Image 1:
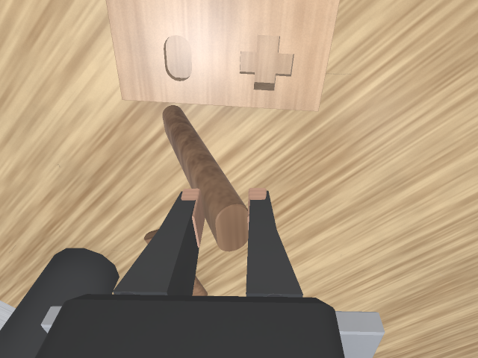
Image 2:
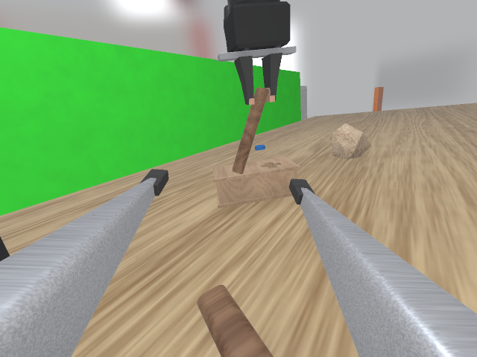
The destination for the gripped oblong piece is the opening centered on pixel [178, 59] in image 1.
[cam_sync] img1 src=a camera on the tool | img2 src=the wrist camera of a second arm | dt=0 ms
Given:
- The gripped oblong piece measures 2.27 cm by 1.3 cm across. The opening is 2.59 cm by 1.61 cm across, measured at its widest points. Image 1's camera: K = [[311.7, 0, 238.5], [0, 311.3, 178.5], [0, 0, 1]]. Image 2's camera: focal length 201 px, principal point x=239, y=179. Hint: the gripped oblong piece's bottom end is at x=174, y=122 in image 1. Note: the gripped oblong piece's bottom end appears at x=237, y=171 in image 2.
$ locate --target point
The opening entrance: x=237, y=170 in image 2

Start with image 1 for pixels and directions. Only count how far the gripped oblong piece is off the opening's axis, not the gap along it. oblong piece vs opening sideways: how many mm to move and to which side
4.5 mm, right
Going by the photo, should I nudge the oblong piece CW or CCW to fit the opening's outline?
Nudge it 5° CW.
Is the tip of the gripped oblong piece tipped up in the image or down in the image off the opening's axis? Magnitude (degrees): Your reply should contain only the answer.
0°
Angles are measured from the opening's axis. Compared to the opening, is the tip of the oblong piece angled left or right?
Left.
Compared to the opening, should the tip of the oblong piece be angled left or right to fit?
Right.
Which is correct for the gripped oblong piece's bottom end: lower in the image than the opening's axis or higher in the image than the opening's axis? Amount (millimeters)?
lower, 36.2 mm
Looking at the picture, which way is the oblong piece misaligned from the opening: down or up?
Down
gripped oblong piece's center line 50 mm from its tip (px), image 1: x=194, y=159
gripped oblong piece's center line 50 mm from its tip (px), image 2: x=248, y=134
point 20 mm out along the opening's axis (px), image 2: x=235, y=157
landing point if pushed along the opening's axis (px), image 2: x=238, y=177
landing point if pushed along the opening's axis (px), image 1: x=177, y=116
